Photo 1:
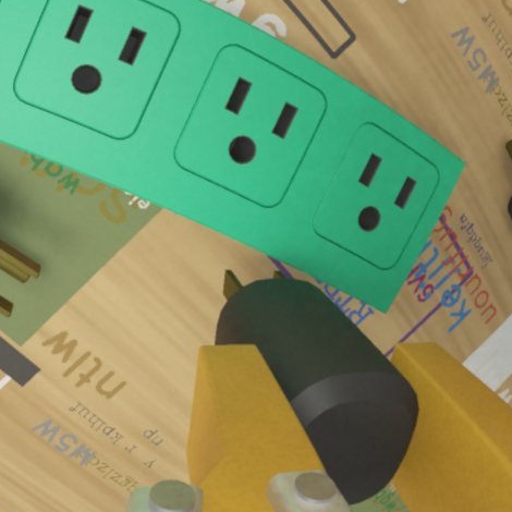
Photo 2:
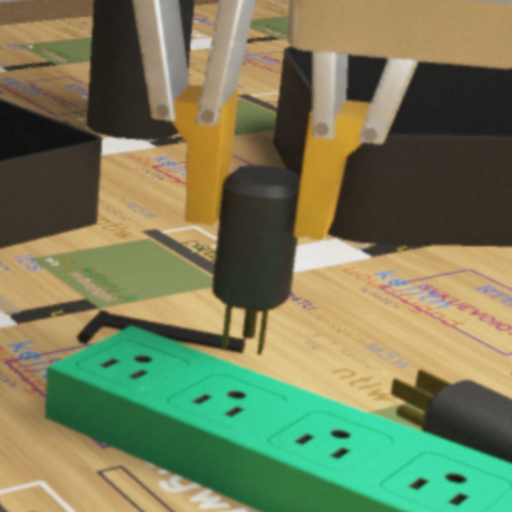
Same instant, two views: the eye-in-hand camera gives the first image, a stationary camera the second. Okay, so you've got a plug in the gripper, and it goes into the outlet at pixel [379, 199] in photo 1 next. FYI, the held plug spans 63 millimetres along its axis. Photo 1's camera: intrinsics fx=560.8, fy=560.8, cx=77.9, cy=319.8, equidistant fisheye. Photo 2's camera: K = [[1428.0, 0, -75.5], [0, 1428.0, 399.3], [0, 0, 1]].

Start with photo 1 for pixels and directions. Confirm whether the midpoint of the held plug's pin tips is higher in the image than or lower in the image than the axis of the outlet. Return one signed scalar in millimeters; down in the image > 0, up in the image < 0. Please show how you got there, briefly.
Leading end at (248, 300), outlet at (379, 199)
Gap along the axis ≈ 2.2 mm
Pushed straight in, it lands at (246, 297)
Its miss has a component of 104.8 px down in the image
Scale that way ≈ 3.81 px/mm
Offset = 104.8 / 3.81 = 27.5 mm
=> 27.5

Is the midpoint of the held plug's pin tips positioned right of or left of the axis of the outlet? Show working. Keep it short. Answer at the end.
Leading end at (248, 300), outlet at (379, 199)
Gap along the axis ≈ 2.2 mm
Pushed straight in, it lands at (246, 297)
Its miss has a component of 119.7 px left
Scale that way ≈ 3.52 px/mm
Offset = 119.7 / 3.52 = 34.0 mm
=> Left

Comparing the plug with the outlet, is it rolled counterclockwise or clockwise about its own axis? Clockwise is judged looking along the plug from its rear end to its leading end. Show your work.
Across its leading end, its midline runs from (221, 300) to (274, 300)
Matched to the outlet, that would run from (224, 290) to (271, 310)
So it's rolled about 22° counterclockwise
=> Counterclockwise
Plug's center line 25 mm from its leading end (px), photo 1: (280, 346)
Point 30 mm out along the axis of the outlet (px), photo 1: (444, 233)
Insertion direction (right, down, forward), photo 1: [0.00, -0.42, 0.91]
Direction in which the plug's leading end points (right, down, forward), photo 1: [0.00, -0.42, 0.91]
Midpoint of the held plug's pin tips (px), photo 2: (245, 343)
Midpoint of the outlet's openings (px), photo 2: (132, 364)
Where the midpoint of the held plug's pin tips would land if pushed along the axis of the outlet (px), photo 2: (244, 349)

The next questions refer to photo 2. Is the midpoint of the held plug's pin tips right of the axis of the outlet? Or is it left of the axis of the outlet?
Right
